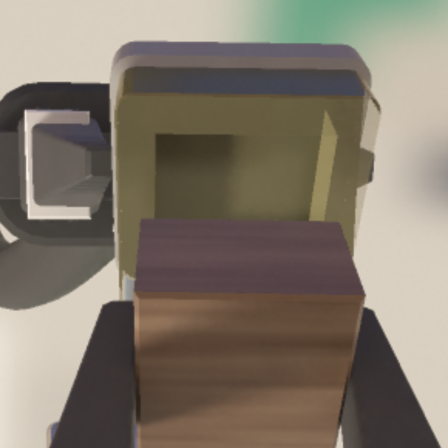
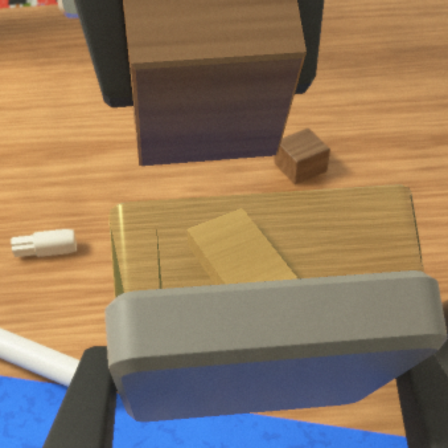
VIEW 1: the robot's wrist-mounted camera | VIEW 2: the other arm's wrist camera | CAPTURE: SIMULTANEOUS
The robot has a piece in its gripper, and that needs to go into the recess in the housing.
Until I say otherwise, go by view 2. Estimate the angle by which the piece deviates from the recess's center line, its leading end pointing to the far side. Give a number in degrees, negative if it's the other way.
-2

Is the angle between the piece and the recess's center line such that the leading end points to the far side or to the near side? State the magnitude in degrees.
near side, 2°

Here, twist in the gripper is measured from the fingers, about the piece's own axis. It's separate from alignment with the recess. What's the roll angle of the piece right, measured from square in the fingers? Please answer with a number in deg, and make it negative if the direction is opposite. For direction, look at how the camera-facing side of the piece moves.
0

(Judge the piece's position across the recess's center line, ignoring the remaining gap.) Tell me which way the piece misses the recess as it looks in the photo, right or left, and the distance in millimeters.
Left, 3.0 millimeters

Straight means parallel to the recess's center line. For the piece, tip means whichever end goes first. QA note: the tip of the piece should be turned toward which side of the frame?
Left
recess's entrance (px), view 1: (239, 216)
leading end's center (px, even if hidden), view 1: (233, 301)
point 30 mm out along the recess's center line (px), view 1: (256, 314)
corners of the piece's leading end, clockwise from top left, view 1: (145, 220), (333, 223), (310, 371), (146, 368)
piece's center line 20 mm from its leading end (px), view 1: (241, 383)
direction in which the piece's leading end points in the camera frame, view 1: [0.01, -0.60, 0.80]
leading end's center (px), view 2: (214, 117)
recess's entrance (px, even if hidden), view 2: (246, 255)
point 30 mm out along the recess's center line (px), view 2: (228, 98)
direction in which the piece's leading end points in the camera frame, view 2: [0.12, 0.97, -0.21]
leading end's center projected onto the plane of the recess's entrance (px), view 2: (229, 255)
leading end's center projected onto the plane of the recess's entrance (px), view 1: (222, 217)
